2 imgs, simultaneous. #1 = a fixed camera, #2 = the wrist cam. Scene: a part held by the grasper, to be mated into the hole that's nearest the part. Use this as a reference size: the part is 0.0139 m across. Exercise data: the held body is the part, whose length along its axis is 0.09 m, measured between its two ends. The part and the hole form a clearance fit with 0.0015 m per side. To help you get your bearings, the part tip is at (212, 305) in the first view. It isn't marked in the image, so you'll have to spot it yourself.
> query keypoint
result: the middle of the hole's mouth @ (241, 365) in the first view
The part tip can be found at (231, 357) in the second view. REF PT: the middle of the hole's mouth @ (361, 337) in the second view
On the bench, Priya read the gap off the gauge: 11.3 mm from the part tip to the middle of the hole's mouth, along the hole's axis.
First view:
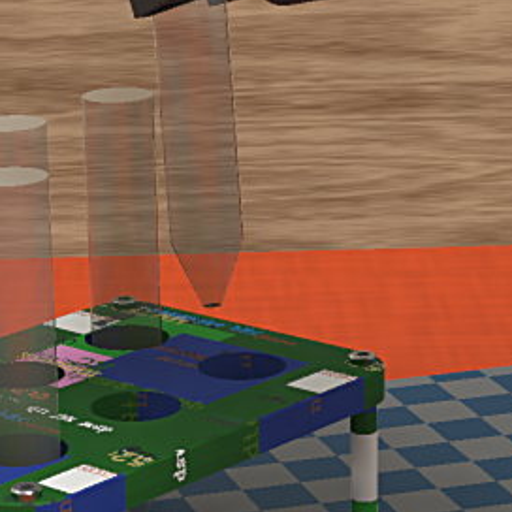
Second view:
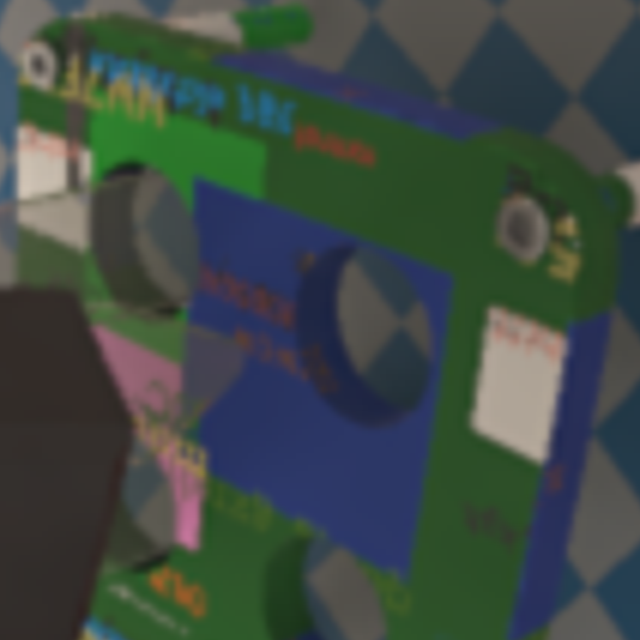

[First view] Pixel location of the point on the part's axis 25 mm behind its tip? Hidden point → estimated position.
(202, 176)

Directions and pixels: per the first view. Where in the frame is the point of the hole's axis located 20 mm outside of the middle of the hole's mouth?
(239, 264)

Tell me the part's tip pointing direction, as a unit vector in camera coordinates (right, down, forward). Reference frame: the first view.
[0.09, 0.98, 0.18]

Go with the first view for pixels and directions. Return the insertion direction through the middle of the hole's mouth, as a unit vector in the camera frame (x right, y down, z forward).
[0.05, 0.97, 0.25]

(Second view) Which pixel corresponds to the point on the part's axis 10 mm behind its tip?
(146, 377)

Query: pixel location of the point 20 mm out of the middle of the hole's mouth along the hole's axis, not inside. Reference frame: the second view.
(210, 387)

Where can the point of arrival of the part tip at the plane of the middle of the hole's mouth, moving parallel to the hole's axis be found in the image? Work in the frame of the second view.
(313, 330)

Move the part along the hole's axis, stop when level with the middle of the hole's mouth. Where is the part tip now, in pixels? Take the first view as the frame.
(213, 362)

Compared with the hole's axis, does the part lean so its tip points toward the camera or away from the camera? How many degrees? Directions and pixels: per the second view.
Toward, 3°

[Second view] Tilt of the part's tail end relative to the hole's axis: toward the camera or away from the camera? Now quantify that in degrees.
Away, 3°

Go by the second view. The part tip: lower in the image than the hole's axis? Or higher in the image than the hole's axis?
Higher

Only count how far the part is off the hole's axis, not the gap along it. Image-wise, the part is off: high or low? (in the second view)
High

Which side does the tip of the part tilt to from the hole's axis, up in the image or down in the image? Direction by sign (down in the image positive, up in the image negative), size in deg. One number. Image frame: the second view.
3

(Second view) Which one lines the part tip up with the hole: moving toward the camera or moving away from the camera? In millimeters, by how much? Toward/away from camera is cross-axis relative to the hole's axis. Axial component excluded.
Toward, 6 mm

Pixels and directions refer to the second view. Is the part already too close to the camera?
No

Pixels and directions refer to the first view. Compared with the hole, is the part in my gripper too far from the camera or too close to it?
It's too far from the camera.
